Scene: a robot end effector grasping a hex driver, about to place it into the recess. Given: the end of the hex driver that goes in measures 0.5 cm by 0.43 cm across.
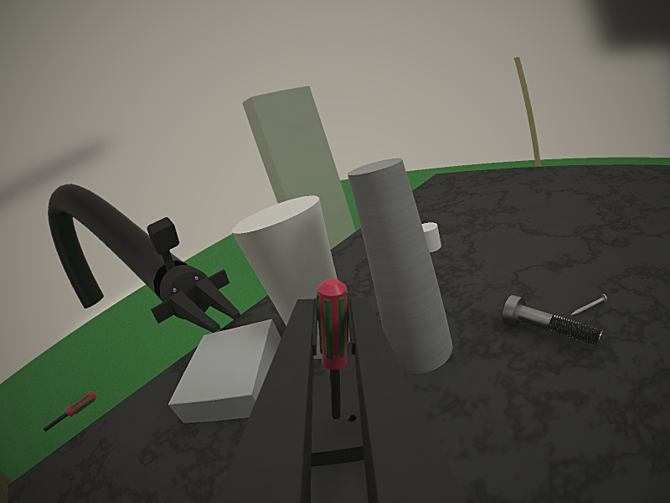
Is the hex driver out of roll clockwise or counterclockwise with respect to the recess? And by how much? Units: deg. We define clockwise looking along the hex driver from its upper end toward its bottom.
Hard to tell from this view: somewhere between 28° clockwise and 10° counterclockwise. A closer look or another angle would help.
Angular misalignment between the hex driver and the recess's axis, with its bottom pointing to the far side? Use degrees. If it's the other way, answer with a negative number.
7
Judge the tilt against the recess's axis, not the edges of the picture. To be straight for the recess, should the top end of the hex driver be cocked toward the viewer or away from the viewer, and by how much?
Away from the viewer, 7°
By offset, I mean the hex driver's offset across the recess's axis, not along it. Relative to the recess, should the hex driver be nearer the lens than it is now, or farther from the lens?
Farther
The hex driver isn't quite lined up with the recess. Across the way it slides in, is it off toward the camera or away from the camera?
toward
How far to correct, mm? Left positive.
-7.8 mm
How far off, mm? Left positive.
7.8 mm
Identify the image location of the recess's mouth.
(351, 418)
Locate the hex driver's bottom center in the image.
(336, 416)
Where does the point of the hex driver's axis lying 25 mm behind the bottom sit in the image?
(335, 388)
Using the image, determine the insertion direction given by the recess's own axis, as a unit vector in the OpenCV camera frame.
[0.30, 0.88, 0.36]
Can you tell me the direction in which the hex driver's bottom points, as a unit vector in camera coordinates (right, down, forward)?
[0.02, 0.91, 0.41]
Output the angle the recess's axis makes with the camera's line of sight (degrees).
40
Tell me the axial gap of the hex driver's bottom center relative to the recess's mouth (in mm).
8.9
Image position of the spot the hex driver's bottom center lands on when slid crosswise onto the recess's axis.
(347, 409)
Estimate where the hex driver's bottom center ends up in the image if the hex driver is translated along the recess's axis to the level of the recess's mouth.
(340, 425)
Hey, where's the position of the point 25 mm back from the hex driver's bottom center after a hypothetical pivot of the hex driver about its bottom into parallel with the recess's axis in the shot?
(322, 389)
